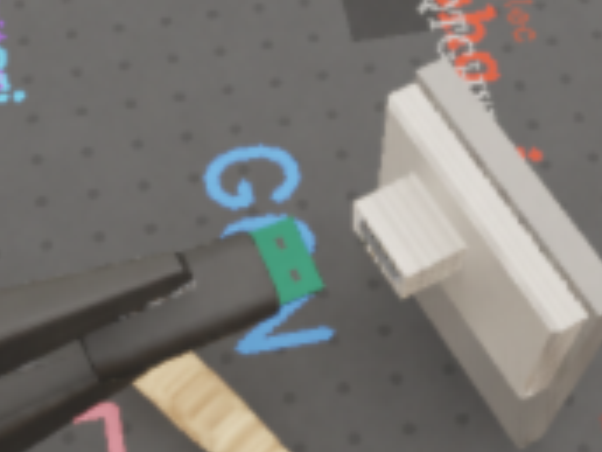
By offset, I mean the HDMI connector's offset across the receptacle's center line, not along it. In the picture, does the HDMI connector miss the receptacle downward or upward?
It misses upward in the picture.
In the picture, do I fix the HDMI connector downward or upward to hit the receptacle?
Fix it downward in the picture.
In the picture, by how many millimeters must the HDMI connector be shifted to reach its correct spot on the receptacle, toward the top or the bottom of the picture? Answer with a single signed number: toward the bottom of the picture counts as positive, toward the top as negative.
+5.3 mm
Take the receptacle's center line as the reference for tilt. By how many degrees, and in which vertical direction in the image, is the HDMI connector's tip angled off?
4° down
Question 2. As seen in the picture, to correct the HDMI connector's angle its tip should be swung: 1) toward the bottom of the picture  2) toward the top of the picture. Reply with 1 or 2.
2
